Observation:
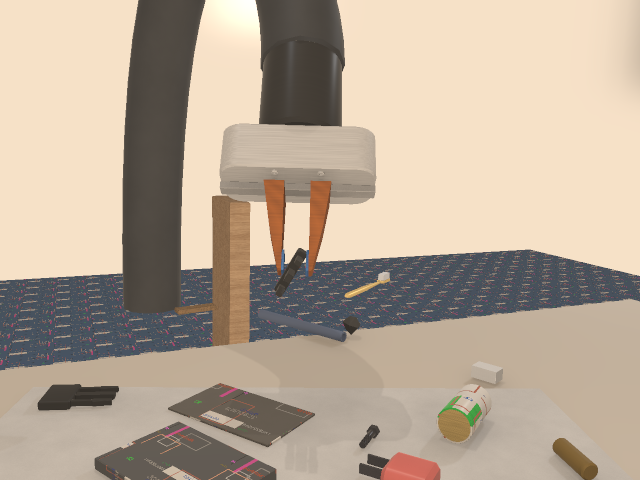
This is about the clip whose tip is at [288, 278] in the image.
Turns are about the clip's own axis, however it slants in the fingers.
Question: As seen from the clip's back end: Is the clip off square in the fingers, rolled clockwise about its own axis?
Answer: no
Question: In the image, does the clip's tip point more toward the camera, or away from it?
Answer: toward
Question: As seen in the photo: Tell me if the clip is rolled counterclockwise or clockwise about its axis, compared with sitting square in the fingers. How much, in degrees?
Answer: clockwise, 30°
